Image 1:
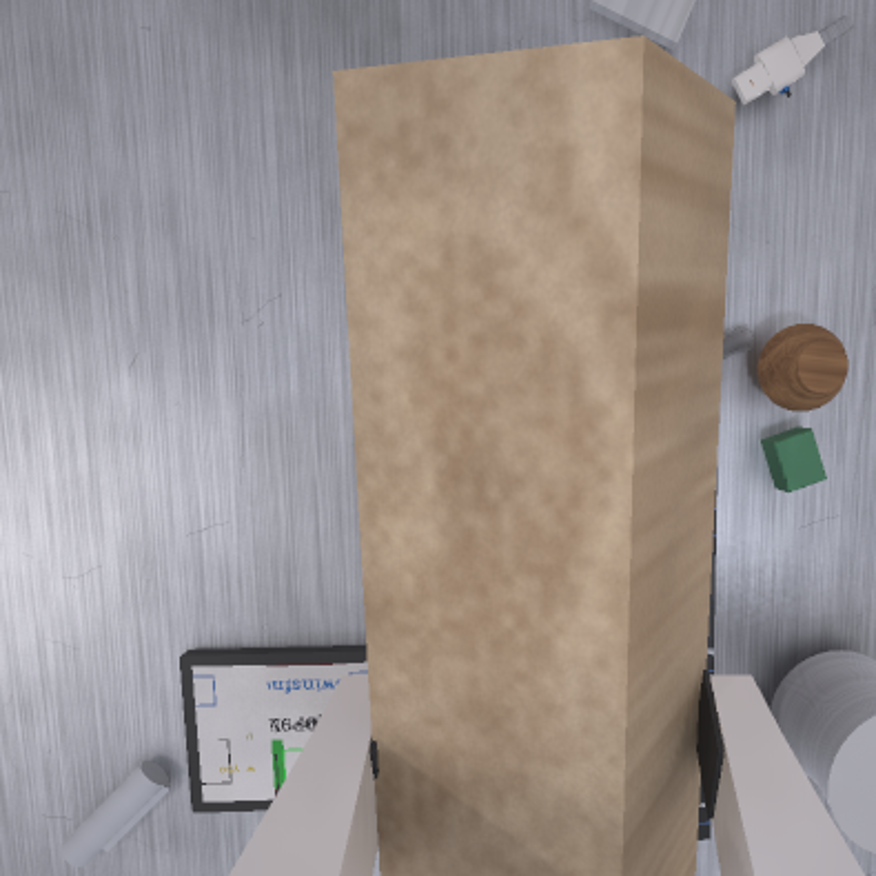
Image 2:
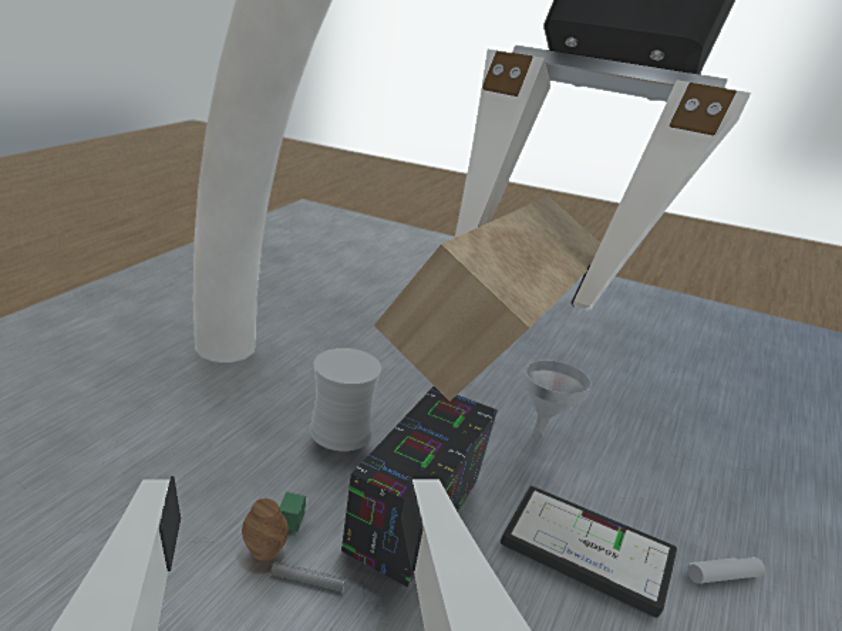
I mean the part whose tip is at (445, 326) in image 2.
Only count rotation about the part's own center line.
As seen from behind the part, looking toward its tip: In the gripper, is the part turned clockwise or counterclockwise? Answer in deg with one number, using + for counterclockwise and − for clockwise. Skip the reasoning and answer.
25
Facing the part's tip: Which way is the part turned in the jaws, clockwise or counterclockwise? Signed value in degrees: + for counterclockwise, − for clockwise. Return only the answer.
-25
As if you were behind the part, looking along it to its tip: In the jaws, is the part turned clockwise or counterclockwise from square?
counterclockwise
